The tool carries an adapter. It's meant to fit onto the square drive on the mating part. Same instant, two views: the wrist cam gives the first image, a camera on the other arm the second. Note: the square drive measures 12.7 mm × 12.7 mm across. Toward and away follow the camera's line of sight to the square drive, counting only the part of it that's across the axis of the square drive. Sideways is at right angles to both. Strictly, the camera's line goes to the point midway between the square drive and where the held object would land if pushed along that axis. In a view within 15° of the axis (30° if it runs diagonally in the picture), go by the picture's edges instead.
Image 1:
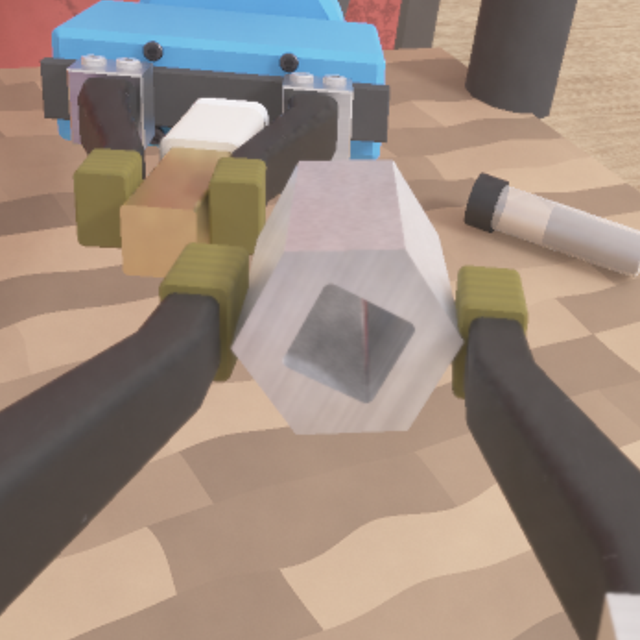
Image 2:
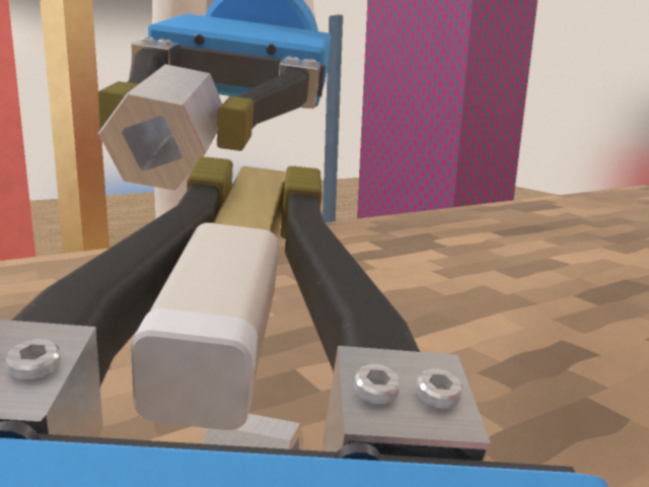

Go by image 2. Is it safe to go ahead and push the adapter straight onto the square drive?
Not yet. Swing the adapter's back end 3° to the right, pivoting on its leading end. Twist it 25° anticlockwise, as seen from its back end. Shift the adapter 31.7 mm to the right and 10.4 mm toward the bottom of the picture. Then push it straight on.
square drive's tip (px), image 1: [159, 243]
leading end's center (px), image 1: [349, 236]
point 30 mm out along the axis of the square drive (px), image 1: [114, 309]
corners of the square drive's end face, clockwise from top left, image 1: [119, 204], [196, 210], [197, 280], [123, 274]
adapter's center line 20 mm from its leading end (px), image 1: [349, 279]
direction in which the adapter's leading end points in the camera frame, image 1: [-0.12, -0.43, 0.89]
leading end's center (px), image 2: [152, 144]
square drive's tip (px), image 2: [262, 190]
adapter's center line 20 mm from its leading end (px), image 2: [168, 124]
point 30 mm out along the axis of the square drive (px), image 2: [275, 155]
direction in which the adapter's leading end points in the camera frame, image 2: [0.02, 0.45, -0.89]
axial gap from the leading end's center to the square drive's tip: 7.8 mm
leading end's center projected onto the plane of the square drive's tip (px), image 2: [143, 152]
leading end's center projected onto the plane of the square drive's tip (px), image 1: [351, 222]
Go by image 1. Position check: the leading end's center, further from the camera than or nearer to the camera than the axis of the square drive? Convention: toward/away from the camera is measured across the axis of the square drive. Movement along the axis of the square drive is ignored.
nearer
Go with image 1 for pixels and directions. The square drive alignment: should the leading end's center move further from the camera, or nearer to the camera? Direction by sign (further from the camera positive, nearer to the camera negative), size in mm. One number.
17.6
